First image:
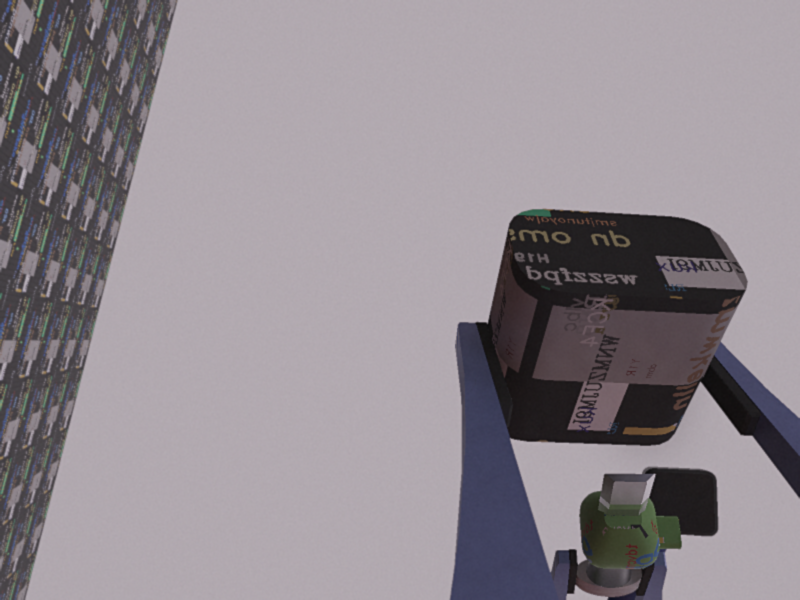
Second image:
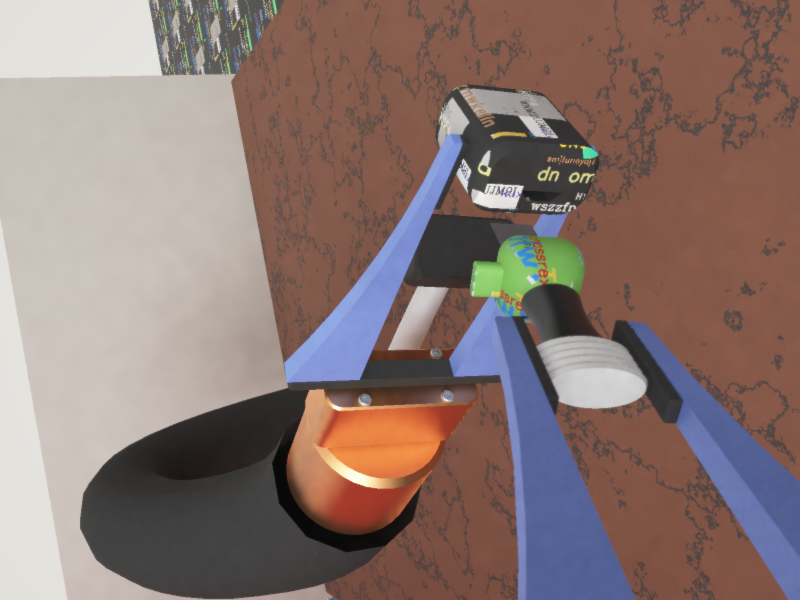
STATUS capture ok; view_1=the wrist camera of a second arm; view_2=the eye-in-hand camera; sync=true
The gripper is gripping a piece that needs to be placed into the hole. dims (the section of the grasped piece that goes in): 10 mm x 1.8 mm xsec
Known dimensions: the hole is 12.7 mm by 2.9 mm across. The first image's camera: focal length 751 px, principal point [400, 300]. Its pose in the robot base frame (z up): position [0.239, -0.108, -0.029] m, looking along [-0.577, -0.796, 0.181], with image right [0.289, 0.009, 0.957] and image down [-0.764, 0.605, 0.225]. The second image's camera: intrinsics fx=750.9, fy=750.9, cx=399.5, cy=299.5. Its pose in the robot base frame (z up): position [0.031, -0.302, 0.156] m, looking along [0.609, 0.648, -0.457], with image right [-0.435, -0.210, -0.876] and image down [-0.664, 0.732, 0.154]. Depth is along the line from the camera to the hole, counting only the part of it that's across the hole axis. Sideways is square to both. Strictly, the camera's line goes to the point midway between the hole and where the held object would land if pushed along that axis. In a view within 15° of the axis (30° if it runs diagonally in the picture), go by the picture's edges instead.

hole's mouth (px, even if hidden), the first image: [567, 420]
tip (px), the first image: [630, 477]
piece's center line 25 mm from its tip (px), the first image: [619, 523]
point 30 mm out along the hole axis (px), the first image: [533, 518]
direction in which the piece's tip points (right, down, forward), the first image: [-0.15, -0.60, -0.79]
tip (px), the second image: [509, 227]
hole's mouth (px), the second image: [540, 196]
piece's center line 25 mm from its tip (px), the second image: [533, 271]
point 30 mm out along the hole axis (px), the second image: [589, 265]
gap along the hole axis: 19.6 mm
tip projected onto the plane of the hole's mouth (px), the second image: [481, 183]
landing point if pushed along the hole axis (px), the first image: [660, 412]

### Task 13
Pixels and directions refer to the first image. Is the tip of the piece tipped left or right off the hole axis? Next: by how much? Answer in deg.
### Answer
6° left

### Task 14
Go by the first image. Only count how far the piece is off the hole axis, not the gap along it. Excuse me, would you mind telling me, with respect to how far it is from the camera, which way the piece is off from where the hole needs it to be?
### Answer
Too far from the camera

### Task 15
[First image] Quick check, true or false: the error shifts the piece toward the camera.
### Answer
False

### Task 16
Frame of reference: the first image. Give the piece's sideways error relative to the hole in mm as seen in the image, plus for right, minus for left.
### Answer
+14.2 mm

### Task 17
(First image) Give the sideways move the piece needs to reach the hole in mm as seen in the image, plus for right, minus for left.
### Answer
-14.2 mm

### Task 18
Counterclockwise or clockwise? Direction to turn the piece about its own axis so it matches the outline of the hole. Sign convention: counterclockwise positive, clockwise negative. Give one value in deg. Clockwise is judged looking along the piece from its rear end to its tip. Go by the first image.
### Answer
-6

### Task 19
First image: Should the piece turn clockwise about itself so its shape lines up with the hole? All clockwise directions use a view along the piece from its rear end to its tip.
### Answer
yes

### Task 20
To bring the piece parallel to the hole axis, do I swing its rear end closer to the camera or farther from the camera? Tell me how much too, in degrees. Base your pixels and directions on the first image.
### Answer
17° closer

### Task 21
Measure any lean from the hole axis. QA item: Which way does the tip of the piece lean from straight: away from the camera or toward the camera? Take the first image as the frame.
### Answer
The tip leans 17° toward the camera.

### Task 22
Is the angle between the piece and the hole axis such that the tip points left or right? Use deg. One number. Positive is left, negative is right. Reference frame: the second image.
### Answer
-1

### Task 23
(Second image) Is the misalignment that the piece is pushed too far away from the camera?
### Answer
No

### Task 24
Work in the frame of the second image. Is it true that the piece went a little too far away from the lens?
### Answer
No
